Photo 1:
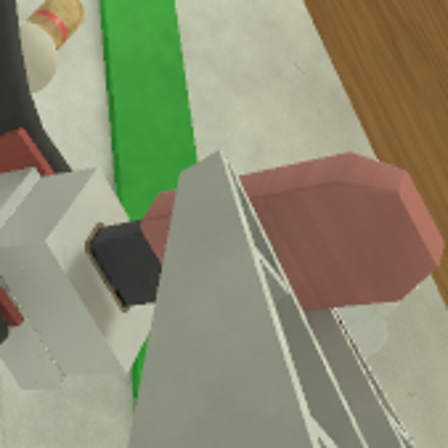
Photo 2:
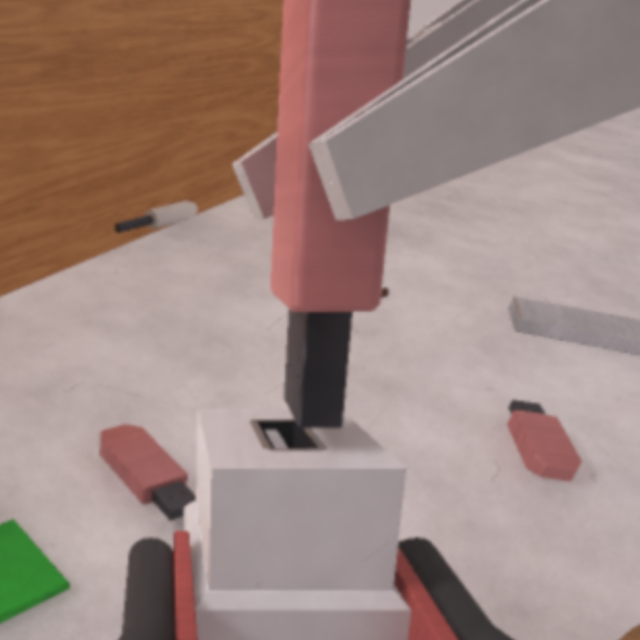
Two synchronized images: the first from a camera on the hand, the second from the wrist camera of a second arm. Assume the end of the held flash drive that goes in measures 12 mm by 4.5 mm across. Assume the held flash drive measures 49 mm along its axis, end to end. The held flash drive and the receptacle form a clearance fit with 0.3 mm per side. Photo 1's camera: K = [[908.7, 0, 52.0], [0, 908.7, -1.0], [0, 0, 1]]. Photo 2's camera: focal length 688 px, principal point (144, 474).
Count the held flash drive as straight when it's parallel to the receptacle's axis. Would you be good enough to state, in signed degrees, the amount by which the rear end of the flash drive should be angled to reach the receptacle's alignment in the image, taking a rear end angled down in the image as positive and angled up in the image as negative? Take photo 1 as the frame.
+2°
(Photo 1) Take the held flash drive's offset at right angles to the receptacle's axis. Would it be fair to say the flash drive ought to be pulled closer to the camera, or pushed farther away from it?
pushed
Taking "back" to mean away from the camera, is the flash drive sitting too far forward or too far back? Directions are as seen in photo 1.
too far forward
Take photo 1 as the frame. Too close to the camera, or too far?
Too close.
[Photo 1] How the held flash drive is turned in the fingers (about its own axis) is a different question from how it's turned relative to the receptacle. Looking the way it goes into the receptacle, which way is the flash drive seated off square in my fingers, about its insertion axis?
Clockwise
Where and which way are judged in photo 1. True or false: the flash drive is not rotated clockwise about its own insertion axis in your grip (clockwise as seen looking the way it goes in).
False
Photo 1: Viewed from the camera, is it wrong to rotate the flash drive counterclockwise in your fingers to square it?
No
